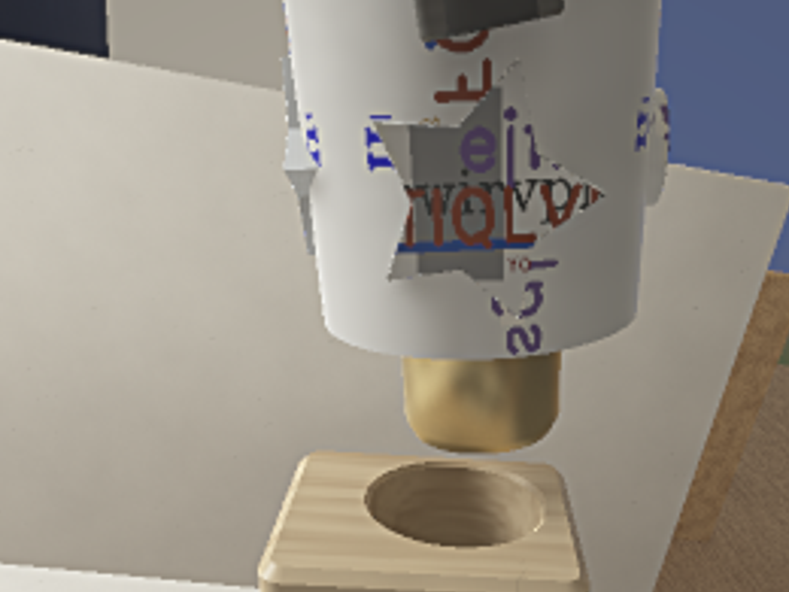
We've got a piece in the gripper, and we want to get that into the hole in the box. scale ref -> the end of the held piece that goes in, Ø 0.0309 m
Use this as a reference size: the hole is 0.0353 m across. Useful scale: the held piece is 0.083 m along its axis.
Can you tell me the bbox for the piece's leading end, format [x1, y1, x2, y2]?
[414, 400, 551, 454]

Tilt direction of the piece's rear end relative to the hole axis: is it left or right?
left

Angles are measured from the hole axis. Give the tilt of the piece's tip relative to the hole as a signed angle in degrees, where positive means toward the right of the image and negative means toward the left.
+6°

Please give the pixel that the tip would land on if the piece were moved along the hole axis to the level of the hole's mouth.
(477, 482)

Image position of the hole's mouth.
(456, 500)

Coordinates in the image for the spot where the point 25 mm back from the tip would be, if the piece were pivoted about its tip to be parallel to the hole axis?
(492, 300)

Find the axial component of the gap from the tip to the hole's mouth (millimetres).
12.9

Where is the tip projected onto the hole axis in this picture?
(460, 441)

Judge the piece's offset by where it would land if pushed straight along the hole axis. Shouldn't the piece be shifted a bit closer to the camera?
Yes

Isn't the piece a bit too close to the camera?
No

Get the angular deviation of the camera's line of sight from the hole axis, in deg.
62

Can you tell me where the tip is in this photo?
(482, 425)
